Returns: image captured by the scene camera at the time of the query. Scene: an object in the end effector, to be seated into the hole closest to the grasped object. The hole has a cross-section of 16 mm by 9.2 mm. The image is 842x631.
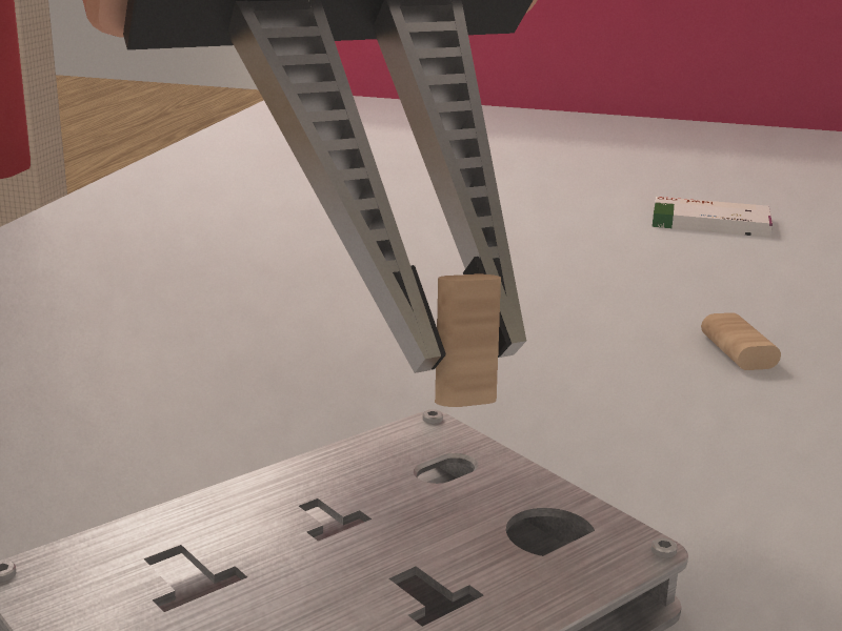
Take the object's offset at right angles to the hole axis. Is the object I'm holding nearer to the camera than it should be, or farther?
It's nearer than it should be.

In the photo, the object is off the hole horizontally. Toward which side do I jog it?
The left side

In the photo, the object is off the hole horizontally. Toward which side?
The right side

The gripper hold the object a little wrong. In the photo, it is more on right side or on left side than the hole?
Right side

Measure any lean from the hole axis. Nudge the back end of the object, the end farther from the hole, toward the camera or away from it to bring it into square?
Toward the camera
